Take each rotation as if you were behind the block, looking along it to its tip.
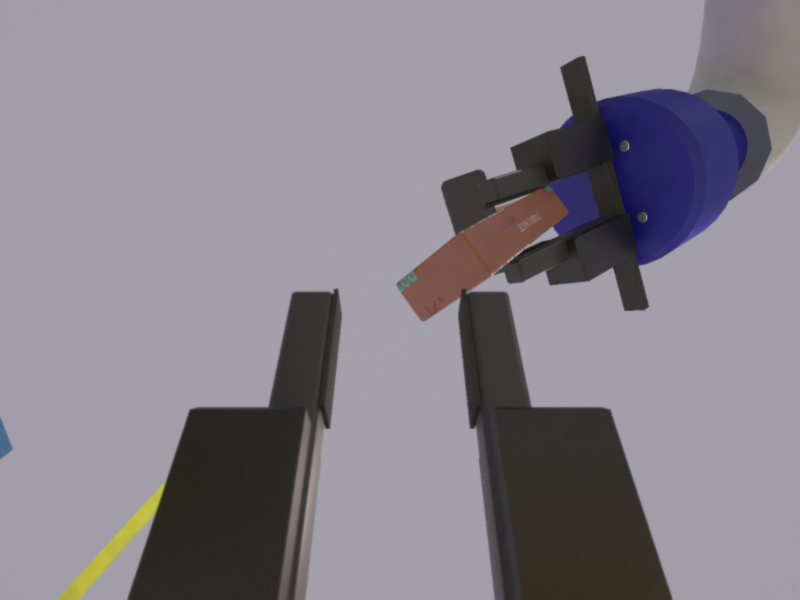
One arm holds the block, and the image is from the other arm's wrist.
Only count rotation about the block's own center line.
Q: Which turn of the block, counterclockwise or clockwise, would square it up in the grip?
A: Counterclockwise
